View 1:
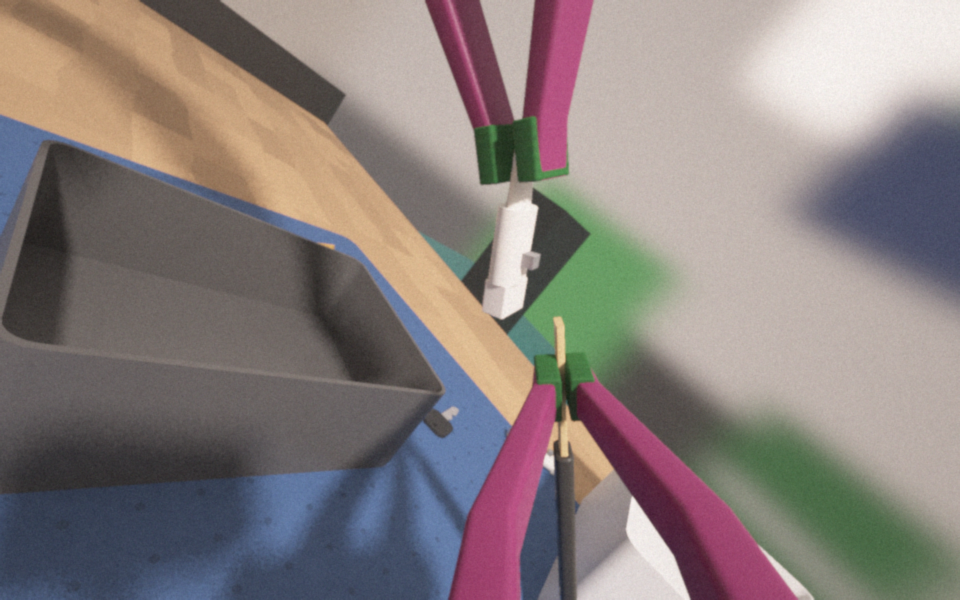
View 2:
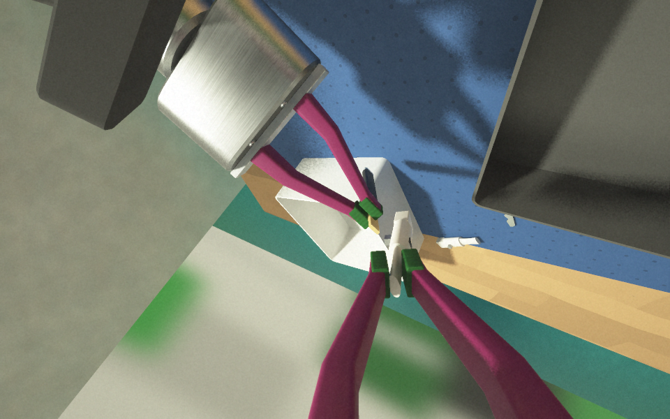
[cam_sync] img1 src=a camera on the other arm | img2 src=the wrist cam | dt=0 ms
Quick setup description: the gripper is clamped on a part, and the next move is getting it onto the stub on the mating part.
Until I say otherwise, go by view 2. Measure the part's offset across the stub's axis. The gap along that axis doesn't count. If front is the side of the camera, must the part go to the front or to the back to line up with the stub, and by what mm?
To the back, 3.5 mm.

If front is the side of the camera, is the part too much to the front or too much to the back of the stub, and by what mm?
Too much to the front, 3.5 mm.

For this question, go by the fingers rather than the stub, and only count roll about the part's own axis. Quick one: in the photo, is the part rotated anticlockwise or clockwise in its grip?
It's rotated anticlockwise in its grip.

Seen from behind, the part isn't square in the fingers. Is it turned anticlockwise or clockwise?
anticlockwise

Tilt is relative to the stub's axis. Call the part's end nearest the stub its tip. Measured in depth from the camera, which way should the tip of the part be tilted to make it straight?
Away from the camera

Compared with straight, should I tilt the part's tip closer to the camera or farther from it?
Farther from the camera.

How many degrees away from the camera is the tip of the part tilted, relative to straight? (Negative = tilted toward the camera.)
-2°

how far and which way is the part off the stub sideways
20.8 mm right

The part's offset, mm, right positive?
20.8 mm

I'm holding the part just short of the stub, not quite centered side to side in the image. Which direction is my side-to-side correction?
Leftward.

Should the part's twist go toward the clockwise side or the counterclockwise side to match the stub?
counterclockwise

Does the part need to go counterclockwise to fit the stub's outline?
Yes

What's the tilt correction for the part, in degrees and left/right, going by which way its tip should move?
13° left
